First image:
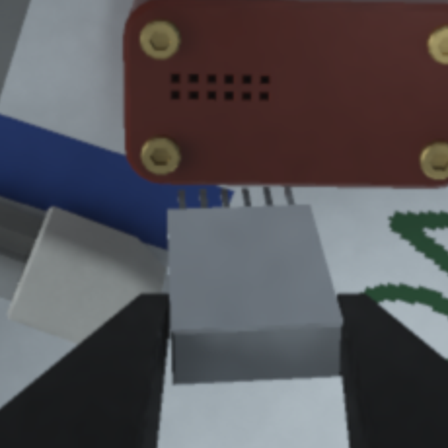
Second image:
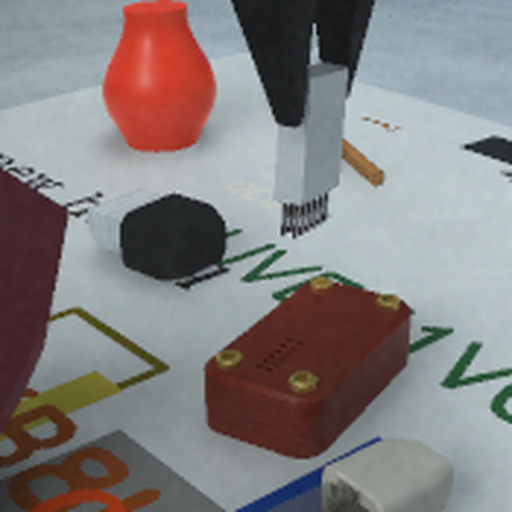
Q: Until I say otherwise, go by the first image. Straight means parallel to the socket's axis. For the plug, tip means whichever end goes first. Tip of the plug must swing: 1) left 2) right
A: 2
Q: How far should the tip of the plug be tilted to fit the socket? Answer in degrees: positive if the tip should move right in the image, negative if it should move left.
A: +5°
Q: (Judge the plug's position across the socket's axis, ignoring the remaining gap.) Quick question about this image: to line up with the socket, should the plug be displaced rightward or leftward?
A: It should be displaced leftward.
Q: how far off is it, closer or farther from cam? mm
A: farther, 4.1 mm
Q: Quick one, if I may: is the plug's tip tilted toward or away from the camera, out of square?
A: Toward
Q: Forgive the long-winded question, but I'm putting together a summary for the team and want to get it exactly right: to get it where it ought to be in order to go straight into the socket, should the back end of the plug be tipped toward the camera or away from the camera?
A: Toward
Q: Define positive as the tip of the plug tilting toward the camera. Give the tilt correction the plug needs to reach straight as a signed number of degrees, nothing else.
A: -2
